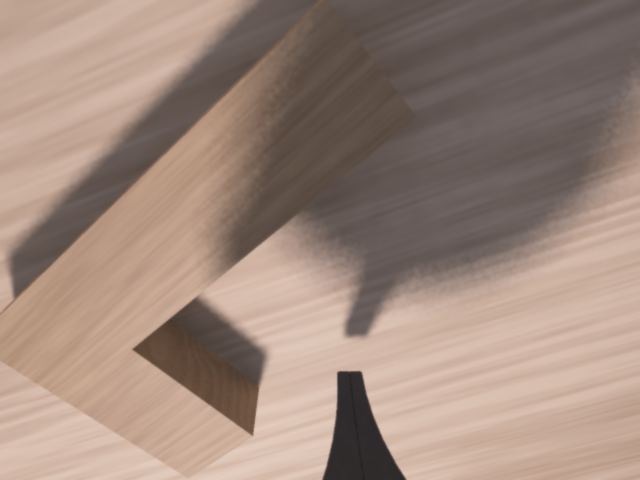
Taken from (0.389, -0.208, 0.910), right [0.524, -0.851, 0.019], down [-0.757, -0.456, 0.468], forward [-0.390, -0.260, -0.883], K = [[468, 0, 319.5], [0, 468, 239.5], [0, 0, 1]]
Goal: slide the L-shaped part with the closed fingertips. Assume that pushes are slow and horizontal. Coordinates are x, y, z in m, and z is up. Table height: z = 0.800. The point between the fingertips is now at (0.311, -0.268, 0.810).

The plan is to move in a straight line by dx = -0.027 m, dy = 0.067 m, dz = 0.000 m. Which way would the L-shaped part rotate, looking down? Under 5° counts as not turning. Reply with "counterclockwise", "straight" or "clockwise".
clockwise

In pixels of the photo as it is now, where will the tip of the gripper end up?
(88, 345)

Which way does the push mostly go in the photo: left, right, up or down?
left

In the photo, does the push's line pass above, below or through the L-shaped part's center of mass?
Below it
